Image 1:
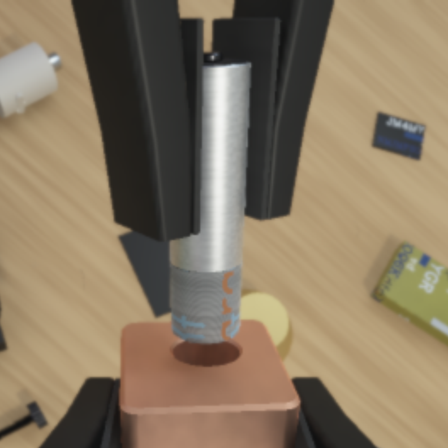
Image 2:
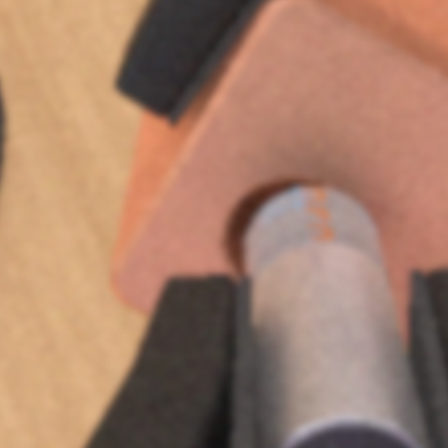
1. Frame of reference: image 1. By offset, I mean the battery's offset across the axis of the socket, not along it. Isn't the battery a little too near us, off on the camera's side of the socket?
Yes
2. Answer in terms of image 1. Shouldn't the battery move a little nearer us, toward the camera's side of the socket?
No
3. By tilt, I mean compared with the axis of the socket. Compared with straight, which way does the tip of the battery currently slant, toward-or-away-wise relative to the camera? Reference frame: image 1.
Away from the camera
